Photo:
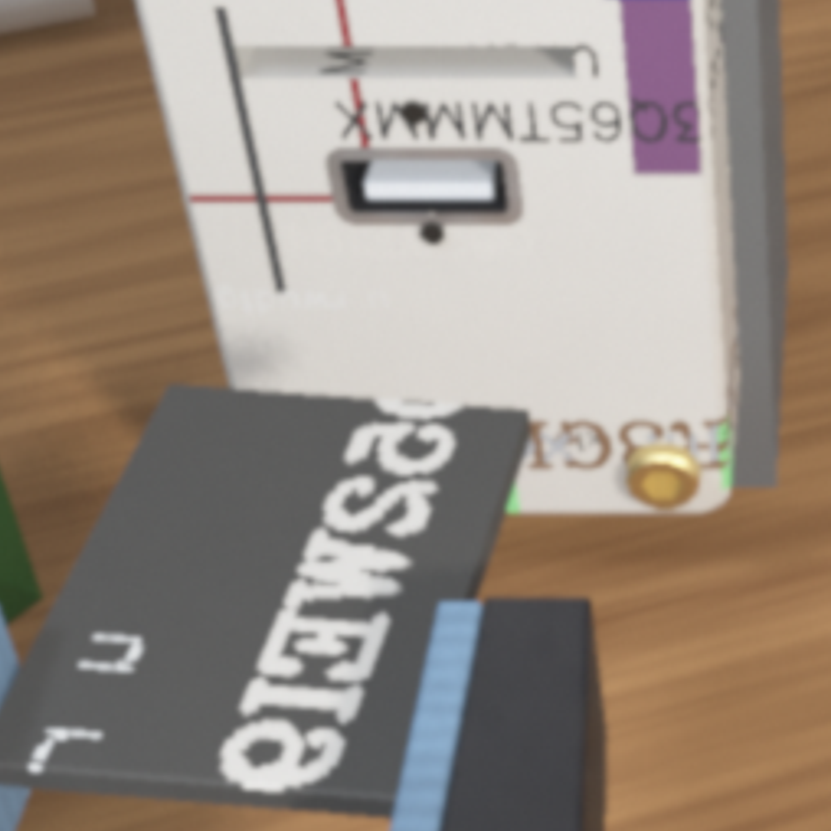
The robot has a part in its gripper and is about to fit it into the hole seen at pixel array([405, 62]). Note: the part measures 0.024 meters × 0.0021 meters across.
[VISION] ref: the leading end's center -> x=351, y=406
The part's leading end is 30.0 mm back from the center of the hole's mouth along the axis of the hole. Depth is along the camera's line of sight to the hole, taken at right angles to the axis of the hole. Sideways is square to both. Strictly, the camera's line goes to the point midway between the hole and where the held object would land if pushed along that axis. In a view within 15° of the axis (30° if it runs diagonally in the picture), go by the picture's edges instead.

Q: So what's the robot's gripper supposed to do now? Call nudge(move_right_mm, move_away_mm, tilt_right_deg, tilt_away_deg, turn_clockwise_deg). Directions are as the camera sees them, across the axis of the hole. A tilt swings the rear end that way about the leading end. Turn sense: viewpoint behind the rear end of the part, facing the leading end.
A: nudge(-3.1, -7.3, 5, -4, 0)
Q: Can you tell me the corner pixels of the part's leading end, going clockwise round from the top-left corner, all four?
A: x=170, y=381, x=529, y=407, x=532, y=431, x=176, y=405
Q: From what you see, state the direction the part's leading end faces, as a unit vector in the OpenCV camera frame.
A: [0.11, -0.67, 0.73]
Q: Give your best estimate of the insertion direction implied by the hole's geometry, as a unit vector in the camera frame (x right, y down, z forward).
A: [0.00, -0.65, 0.76]
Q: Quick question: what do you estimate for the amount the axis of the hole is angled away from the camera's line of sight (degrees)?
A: 33°
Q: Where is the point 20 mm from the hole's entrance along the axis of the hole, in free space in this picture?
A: x=356, y=218
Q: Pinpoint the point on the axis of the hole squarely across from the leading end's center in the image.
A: x=328, y=309
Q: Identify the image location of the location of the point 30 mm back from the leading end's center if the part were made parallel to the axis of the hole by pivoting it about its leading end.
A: x=251, y=754
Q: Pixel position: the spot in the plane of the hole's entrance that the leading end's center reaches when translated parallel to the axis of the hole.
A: x=423, y=153
